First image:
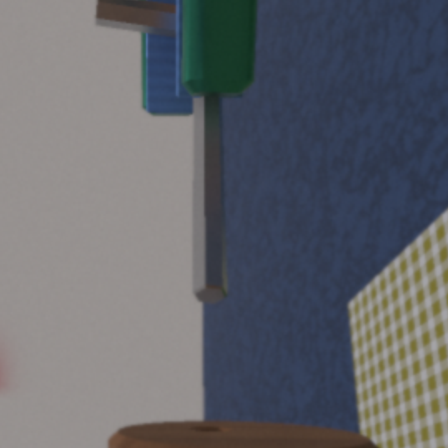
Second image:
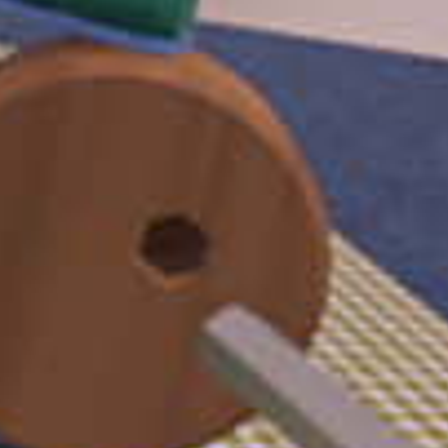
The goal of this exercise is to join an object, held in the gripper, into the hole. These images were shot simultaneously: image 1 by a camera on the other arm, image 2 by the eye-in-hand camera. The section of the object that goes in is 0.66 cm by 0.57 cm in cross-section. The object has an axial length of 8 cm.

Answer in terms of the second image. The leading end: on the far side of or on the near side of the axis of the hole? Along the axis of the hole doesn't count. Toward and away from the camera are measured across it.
far side
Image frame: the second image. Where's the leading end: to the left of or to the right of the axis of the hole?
right
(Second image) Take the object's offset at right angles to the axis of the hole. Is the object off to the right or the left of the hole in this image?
The right
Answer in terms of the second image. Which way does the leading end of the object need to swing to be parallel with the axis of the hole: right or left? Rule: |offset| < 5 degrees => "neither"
right
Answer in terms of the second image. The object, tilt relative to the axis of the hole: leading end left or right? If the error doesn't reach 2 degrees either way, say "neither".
left
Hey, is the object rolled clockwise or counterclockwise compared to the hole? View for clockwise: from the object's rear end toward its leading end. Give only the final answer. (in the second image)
counterclockwise
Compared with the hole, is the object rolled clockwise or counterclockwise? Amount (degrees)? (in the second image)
counterclockwise, 7 degrees
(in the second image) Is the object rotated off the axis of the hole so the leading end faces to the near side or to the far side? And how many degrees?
near side, 14 degrees
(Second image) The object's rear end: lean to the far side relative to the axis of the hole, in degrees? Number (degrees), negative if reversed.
14
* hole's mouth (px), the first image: (210, 428)
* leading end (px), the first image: (209, 295)
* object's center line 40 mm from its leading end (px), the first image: (208, 136)
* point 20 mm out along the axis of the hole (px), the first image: (211, 315)
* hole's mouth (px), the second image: (174, 248)
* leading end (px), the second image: (226, 336)
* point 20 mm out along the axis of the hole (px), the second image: (189, 314)
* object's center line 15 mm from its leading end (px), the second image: (318, 416)
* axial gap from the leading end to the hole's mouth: 24.0 mm
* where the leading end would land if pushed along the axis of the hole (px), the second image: (203, 254)
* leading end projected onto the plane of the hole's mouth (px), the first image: (208, 427)
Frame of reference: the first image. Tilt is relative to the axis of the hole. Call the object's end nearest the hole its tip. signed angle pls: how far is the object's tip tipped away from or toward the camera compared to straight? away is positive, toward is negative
-25°
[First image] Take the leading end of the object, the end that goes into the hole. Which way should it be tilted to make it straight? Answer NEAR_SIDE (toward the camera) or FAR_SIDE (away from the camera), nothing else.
FAR_SIDE
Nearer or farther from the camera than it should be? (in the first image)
farther
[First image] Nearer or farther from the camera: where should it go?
nearer
